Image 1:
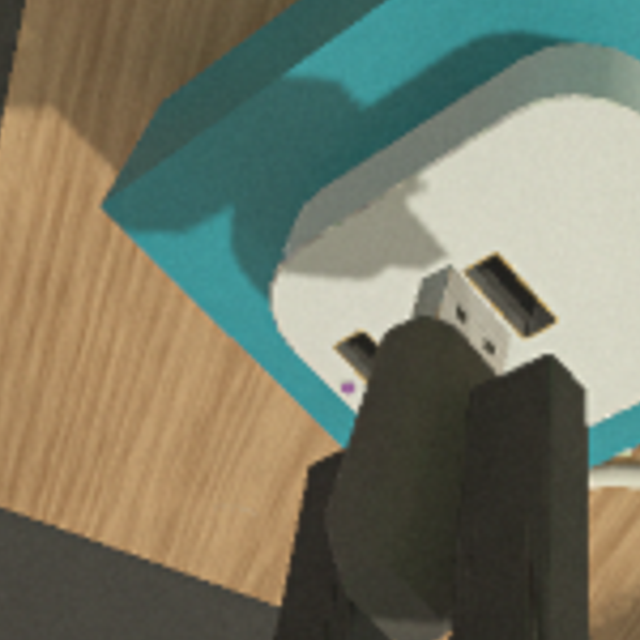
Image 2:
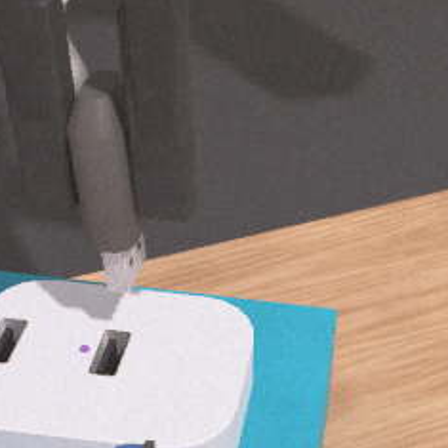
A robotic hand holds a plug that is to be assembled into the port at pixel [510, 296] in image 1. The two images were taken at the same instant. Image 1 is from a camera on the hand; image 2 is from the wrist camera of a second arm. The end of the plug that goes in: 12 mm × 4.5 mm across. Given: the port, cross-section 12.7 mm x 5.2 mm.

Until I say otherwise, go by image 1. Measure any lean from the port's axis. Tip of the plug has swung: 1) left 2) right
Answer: 2
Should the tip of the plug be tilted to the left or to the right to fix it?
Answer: The tip should be tilted to the left.
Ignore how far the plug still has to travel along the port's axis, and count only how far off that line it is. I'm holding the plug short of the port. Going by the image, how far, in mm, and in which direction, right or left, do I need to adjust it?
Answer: 5.0 mm, right
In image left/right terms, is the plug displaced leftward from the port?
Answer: Yes
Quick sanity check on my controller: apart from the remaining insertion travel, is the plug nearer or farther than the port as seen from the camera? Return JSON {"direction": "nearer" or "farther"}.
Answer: {"direction": "nearer"}
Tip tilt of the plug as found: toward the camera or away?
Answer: As found, the tip is tilted 2° toward the camera.
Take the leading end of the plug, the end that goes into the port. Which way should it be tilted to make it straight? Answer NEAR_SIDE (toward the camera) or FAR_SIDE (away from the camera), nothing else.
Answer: FAR_SIDE
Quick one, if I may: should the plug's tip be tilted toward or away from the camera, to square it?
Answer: Away
